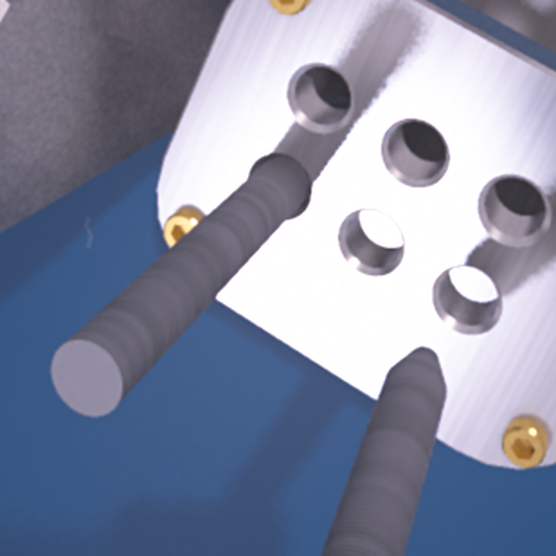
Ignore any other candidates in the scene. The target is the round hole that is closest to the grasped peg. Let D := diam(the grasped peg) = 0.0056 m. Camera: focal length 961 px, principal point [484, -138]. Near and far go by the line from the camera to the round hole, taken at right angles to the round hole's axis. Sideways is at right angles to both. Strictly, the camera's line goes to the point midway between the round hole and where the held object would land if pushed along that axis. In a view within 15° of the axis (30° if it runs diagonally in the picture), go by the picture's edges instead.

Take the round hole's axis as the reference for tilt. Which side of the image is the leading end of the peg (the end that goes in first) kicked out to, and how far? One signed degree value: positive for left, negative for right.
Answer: 6.4°

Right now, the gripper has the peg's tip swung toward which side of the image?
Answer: Left

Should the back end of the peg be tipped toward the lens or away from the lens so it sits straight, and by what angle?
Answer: Toward the lens, 4.8°

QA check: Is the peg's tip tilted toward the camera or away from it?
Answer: The tip is tilted 4.8° toward the camera.

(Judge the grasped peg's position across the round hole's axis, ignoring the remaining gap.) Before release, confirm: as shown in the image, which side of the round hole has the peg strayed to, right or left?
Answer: Left

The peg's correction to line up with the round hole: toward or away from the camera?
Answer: Toward
